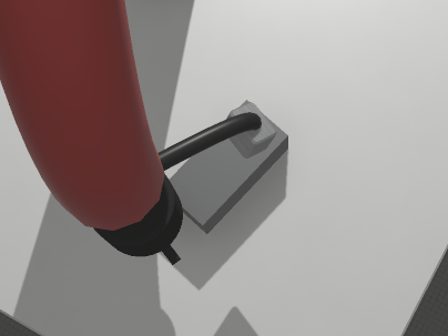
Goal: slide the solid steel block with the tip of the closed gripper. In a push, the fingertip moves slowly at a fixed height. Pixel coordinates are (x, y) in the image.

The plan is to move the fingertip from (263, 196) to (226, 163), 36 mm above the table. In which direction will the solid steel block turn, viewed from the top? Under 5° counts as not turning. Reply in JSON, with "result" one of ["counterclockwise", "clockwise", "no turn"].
{"result": "no turn"}
